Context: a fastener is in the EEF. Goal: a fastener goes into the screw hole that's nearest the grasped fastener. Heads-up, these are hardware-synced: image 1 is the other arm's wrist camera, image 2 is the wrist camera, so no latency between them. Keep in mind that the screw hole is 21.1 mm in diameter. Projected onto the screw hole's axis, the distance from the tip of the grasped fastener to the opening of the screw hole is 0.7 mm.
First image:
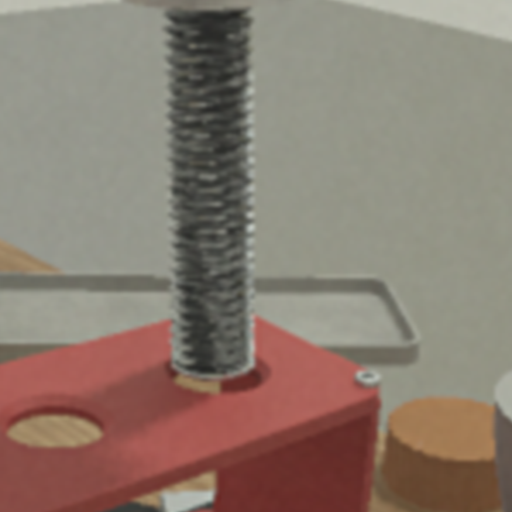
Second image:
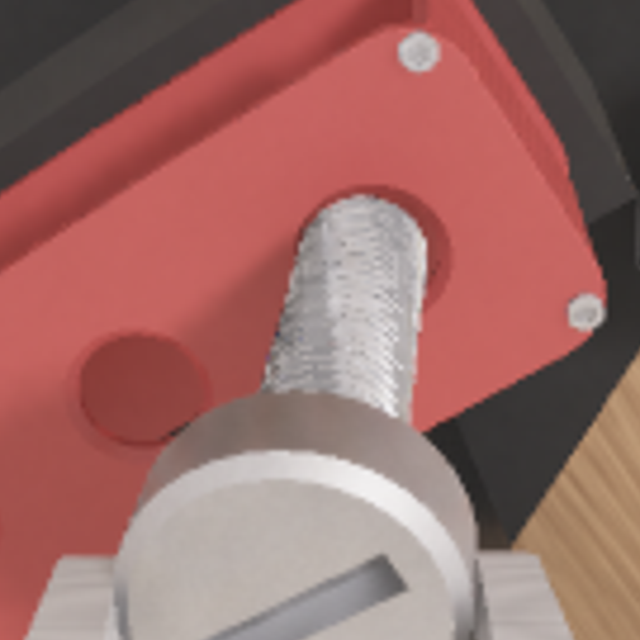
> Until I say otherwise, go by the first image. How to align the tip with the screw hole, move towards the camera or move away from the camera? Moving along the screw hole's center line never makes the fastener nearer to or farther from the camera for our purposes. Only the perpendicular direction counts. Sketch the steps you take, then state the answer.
The first image: tip at (212, 364), screw hole at (218, 369)
The second image: tip at (364, 252), screw hole at (372, 259)
Let g be the gap along the axis, d the offset away from the first image's camera, and s the offset to the right in the first image
s ≈ -1.4 mm
In the first image it looks 1.2 mm out along the axis: 0.91 g + 0.42 d = 1.2
In the second image it looks -1.1 mm out along the axis: 0.38 g - 0.92 d + 0.12 s = -1.1
Solving: g = 0.7 mm, d = 1.3 mm
=> Towards

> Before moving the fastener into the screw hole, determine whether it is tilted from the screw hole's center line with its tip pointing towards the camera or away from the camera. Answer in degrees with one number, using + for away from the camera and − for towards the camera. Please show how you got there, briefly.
If it were straight, the fastener would be seen about 65° from end-on
It's seen about 65° from end-on
Its back end leans 65 - 65 = 0°
=> 0
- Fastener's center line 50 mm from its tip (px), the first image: (209, 159)
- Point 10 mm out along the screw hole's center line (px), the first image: (220, 330)
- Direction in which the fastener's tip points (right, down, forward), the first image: [0.00, 0.94, 0.33]
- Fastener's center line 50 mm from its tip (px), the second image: (335, 394)
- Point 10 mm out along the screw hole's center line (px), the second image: (372, 283)
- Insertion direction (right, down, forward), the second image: [0.05, -0.55, 0.84]
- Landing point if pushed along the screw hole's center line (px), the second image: (365, 250)
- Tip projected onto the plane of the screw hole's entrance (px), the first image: (212, 367)

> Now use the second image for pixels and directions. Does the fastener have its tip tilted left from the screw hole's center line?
No
